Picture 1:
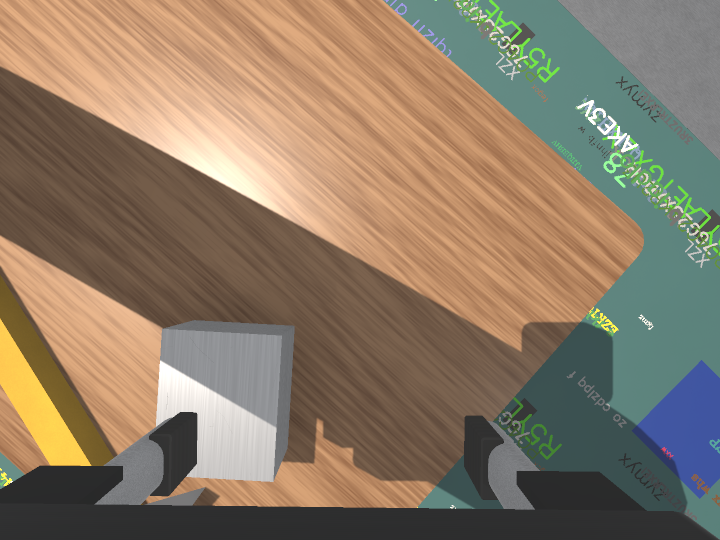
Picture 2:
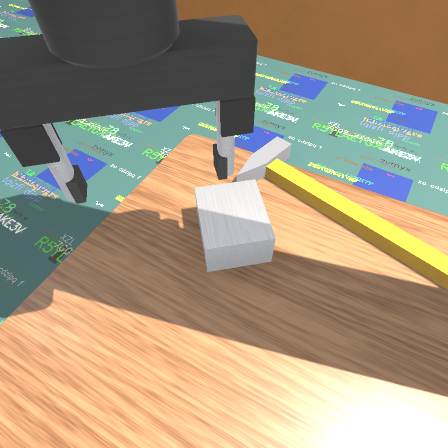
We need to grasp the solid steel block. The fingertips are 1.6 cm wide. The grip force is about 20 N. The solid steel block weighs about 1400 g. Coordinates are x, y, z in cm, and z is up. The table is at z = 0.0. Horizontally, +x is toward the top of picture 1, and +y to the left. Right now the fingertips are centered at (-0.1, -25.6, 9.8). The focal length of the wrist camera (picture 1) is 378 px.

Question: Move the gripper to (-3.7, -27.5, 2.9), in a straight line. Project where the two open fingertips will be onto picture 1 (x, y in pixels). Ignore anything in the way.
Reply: (288, 449) and (465, 451)

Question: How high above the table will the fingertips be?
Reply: 2.9 cm

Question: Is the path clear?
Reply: No

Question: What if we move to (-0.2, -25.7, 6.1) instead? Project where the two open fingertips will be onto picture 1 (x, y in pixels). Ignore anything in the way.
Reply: (236, 404) and (445, 406)
